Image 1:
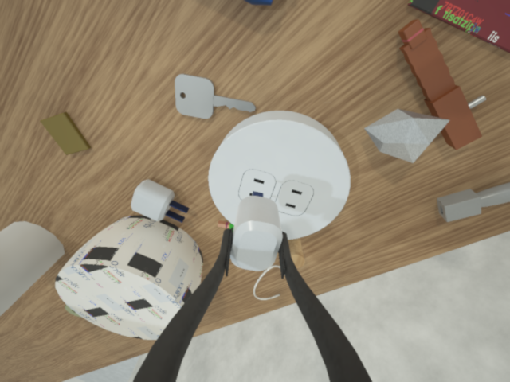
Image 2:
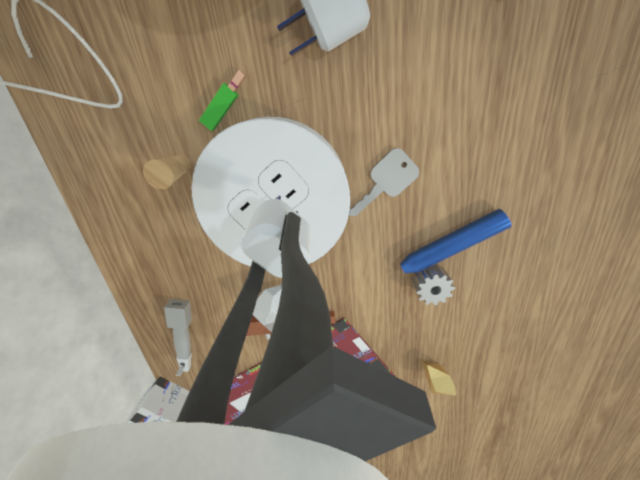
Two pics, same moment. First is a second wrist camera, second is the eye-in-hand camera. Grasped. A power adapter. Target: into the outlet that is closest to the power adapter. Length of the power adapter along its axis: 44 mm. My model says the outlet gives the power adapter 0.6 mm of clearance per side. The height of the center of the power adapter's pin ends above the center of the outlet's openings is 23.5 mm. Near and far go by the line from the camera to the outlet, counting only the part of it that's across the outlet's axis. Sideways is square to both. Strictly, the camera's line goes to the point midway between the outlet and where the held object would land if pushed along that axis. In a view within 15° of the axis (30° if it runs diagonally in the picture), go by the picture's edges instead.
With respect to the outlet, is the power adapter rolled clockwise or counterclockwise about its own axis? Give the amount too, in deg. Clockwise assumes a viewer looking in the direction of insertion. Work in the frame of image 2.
Counterclockwise, 3 degrees

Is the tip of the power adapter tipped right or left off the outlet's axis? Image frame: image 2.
Left

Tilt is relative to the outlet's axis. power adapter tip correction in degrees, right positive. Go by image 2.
4

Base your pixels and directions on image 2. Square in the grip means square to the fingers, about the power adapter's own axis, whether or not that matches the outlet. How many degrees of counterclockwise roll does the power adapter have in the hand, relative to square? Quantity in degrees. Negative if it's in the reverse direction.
-8

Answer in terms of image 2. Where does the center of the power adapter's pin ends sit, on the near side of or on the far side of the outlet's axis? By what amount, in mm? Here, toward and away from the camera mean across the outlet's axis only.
Far side, 3.0 mm

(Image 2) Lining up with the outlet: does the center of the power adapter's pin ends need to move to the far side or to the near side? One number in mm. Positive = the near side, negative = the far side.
3.0

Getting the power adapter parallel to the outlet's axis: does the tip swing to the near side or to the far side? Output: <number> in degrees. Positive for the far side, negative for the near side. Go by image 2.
8

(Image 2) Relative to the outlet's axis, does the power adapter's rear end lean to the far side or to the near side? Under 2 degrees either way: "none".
Far side
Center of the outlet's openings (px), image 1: (256, 188)
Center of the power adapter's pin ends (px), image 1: (255, 201)
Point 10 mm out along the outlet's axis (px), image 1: (254, 196)
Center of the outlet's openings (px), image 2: (283, 186)
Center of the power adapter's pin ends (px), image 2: (285, 206)
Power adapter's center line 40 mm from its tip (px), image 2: (276, 250)
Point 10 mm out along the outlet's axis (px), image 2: (281, 190)
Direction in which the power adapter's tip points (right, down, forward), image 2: [0.00, -0.57, 0.82]
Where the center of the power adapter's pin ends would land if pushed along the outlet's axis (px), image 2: (289, 193)
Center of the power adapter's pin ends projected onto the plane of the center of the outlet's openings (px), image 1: (259, 181)

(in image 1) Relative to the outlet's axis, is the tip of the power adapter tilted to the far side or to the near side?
Far side

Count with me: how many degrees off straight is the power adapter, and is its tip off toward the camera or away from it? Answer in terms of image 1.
7 degrees, away from the camera.
